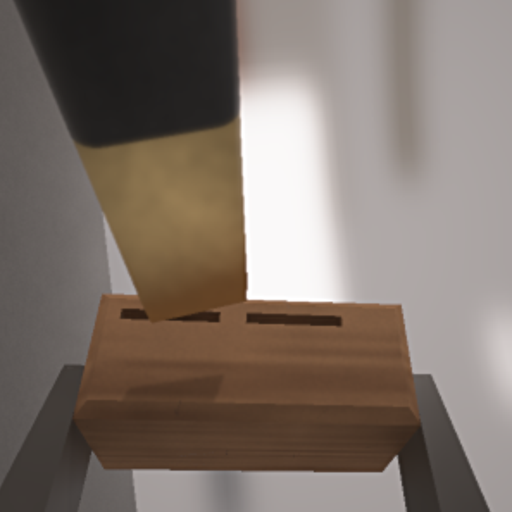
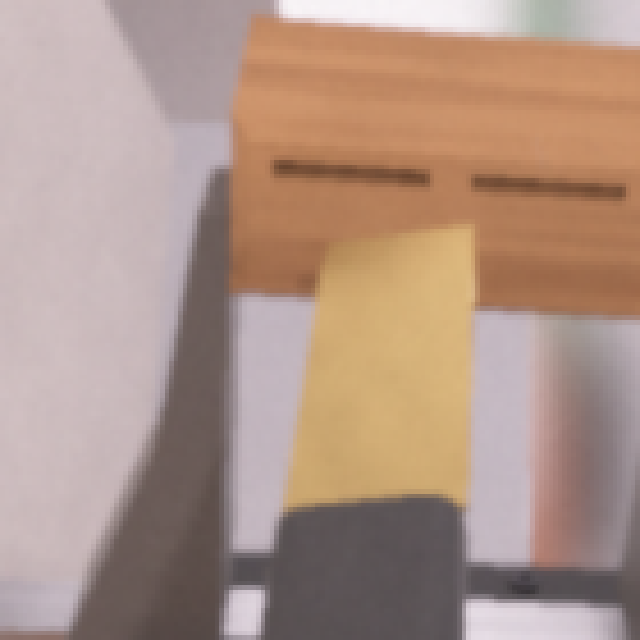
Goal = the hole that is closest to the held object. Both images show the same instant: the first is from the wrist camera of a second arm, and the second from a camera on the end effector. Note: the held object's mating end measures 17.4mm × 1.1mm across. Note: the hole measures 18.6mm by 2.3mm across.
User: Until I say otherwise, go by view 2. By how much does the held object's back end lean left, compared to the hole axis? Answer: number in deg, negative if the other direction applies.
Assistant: +3
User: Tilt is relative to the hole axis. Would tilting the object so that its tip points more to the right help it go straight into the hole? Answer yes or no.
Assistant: no
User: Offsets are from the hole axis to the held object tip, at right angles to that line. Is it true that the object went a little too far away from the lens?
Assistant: Yes
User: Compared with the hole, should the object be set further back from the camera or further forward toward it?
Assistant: Further forward
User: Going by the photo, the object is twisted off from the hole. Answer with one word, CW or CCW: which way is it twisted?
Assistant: CCW
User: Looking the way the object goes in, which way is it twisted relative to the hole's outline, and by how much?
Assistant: Counterclockwise, 15°
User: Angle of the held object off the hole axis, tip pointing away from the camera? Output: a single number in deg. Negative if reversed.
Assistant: -5
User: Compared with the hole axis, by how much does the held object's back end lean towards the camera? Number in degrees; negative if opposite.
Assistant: -5
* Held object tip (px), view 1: [200, 310]
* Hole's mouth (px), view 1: [170, 315]
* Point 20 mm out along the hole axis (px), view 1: [160, 253]
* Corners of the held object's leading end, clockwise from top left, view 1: [151, 320], [246, 298], [247, 301], [151, 323]
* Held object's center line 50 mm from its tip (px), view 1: [151, 91]
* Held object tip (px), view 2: [400, 235]
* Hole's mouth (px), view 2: [351, 174]
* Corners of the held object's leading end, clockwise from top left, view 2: [328, 243], [472, 224], [473, 228], [329, 247]
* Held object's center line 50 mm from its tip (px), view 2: [370, 550]
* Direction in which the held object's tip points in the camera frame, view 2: [0.02, -0.65, 0.76]
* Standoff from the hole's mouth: 8 mm
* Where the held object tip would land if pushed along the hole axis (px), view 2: [400, 203]
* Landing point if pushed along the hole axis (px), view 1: [201, 332]
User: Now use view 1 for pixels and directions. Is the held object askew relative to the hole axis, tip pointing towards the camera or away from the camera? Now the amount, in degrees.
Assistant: Away, 4 degrees
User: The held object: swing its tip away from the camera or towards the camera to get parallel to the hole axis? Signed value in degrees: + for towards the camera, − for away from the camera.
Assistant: +4
